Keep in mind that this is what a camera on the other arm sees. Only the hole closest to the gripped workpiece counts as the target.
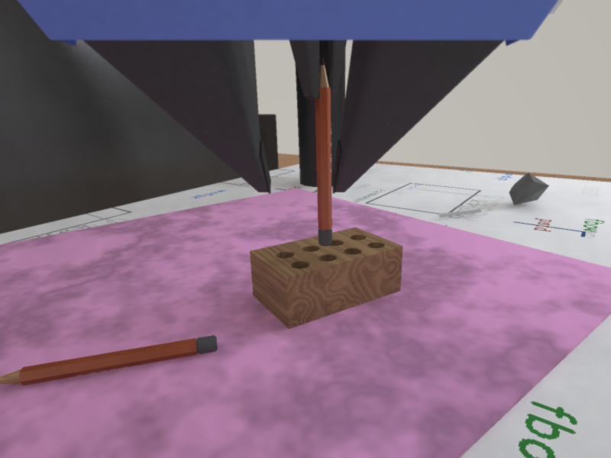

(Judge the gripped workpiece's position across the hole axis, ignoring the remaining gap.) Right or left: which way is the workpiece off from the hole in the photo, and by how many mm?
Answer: Left, 0.9 mm
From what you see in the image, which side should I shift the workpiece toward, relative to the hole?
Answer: The right
